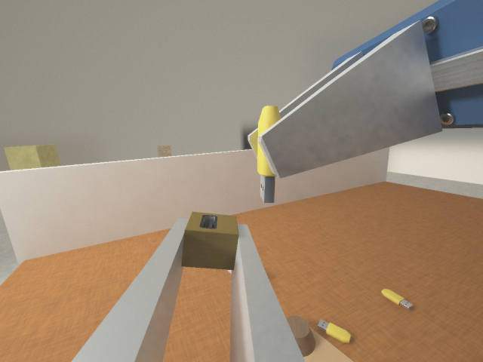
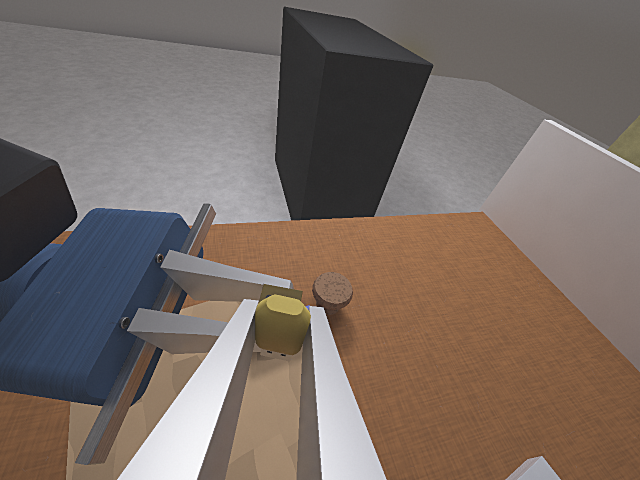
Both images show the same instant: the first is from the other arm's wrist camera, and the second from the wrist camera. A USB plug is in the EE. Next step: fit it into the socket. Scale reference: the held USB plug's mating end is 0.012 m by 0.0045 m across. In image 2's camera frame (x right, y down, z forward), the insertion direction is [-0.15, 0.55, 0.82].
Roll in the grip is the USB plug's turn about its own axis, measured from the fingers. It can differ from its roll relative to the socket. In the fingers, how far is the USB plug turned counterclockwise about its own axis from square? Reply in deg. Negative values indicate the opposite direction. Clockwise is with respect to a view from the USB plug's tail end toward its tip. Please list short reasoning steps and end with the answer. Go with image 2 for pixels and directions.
Across its tip, its midline runs from (262, 349) to (291, 356)
Square in the fingers, that would run from (261, 351) to (292, 354)
So it's rolled about 7° clockwise
=> -7
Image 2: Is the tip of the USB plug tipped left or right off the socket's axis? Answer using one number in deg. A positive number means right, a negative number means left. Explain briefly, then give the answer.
Tip at (276, 352)
30 mm back along its center line: (282, 319)
If it were straight, that would be at (279, 331)
The difference has a component of 1.9 px right
At about 3.23 px/mm, that's 1.9 / 3.23 = 0.6 mm
Its tail end leans asin(0.6 / 30) = 1° that way, so its tip points left
=> -1
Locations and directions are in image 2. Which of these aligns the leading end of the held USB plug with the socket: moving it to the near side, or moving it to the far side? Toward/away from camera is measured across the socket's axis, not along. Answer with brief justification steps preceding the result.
Image 2: tip at (276, 352), socket at (279, 303)
Image 1: tip at (266, 199), socket at (209, 221)
Let g be the gap along the axis, d the offset away from image 2's camera, and s the offset to the right in image 2
s ≈ 1.0 mm
In image 2 it looks -19.0 mm out along the axis: 0.36 g + 0.93 d - 0.01 s = -19.0
In image 1 it looks 11.9 mm out along the axis: 0.92 g - 0.03 d + 0.39 s = 11.9
Solving: g = 11.7 mm, d = -24.9 mm
=> far side
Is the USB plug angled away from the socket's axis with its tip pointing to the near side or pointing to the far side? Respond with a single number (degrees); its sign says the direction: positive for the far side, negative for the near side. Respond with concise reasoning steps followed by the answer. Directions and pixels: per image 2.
Tip at (276, 352)
30 mm back along its center line: (282, 319)
If it were straight, that would be at (279, 331)
The difference has a component of 12.3 px to the far side
At about 3.22 px/mm, that's 12.3 / 3.22 = 3.8 mm
Its tail end leans asin(3.8 / 30) = 7° that way, so its tip points to the near side
=> -7
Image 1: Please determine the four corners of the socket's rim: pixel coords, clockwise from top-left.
(204, 215), (215, 216), (214, 228), (201, 226)
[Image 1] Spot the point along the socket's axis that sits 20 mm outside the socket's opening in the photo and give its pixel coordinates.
(214, 176)
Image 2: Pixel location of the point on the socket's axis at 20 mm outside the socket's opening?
(281, 286)
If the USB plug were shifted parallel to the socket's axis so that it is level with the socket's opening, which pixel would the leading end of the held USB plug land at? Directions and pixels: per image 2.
(276, 358)
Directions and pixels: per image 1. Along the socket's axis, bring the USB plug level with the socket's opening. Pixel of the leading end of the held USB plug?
(262, 223)
